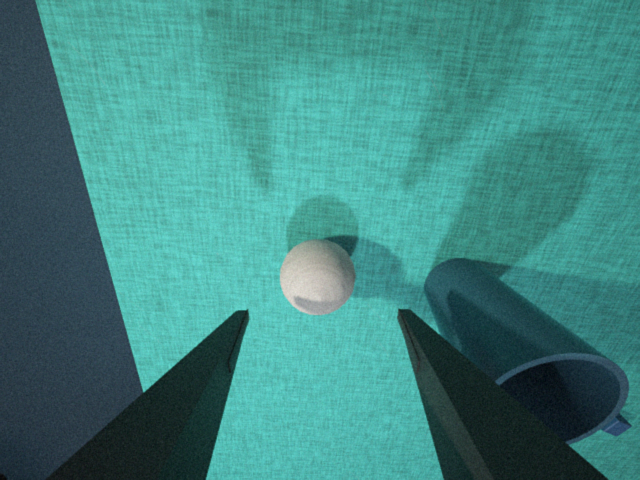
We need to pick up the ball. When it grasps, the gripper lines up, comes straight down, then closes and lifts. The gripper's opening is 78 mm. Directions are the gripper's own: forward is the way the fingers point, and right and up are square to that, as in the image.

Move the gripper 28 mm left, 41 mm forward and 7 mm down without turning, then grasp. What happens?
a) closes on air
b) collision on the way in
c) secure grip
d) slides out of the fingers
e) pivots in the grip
b
